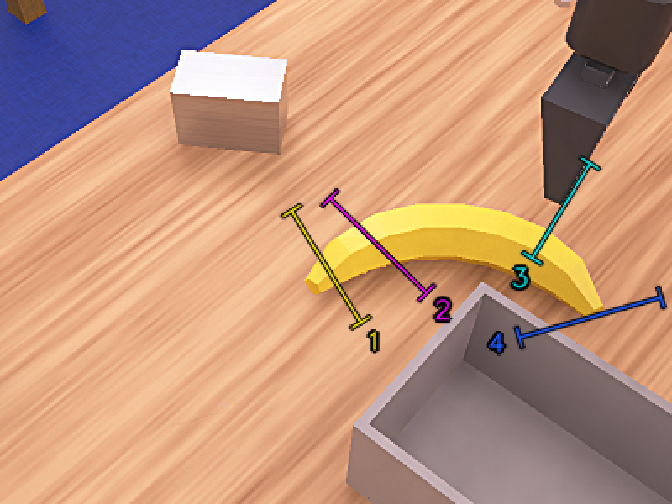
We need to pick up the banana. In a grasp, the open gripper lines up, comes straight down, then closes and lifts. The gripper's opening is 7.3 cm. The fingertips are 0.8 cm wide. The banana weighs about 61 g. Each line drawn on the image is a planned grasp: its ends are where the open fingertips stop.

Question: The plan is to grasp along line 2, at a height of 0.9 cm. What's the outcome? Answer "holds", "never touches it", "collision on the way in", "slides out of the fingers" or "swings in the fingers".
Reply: holds
